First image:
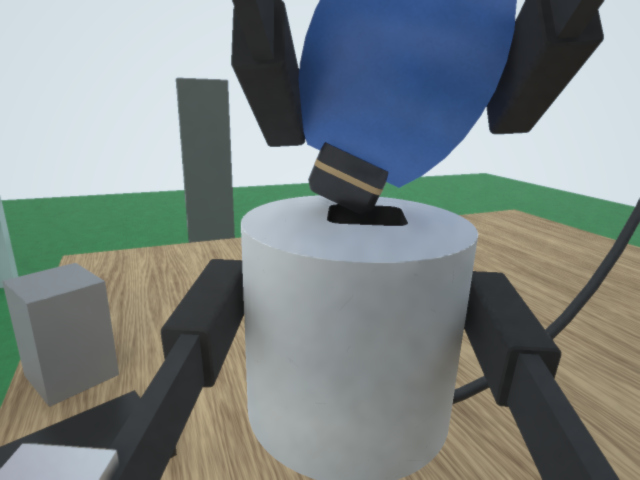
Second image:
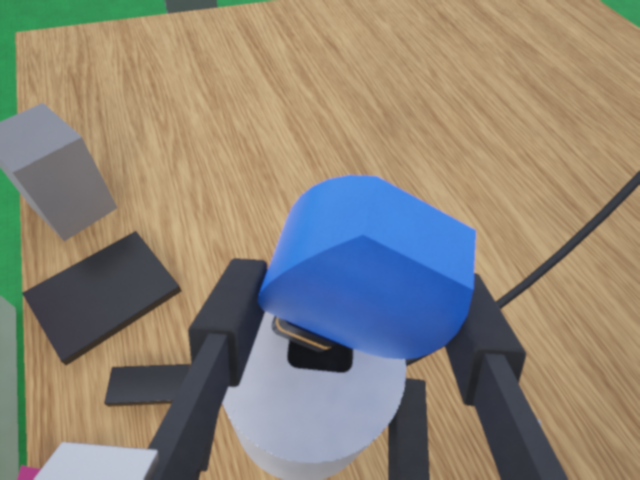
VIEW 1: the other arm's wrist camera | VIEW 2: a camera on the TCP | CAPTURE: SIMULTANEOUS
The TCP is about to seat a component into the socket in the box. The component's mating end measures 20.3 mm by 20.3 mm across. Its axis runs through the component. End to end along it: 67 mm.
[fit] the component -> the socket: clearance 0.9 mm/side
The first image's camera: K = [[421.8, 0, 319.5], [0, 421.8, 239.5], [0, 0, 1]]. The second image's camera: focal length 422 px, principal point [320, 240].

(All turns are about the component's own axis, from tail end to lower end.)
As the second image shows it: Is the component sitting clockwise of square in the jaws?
Yes
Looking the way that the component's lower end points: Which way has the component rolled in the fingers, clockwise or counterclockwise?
Clockwise
